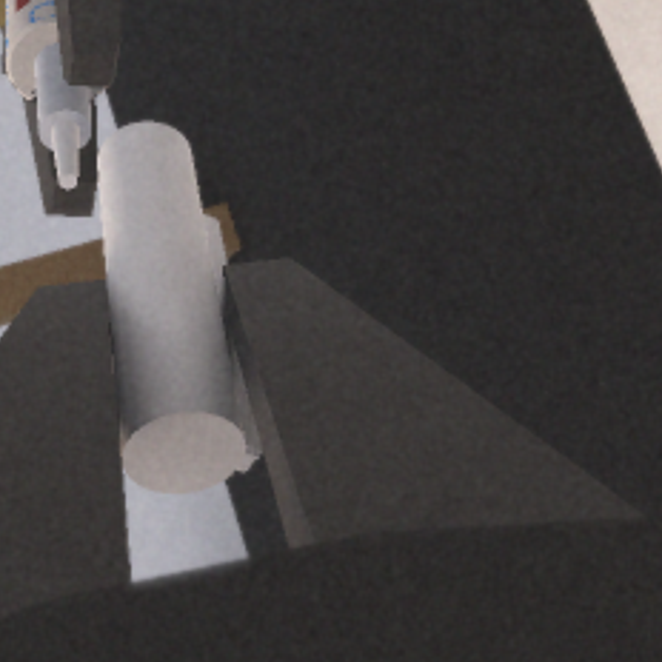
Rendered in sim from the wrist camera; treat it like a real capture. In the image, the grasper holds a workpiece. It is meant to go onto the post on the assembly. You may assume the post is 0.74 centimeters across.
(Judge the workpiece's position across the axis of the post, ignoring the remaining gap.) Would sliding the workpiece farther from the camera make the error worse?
No
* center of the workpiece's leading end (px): (144, 158)
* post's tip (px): (68, 182)
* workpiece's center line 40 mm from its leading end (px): (180, 430)
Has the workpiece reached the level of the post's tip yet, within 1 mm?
yes
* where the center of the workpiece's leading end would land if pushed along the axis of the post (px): (144, 155)
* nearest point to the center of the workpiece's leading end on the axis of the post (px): (68, 184)
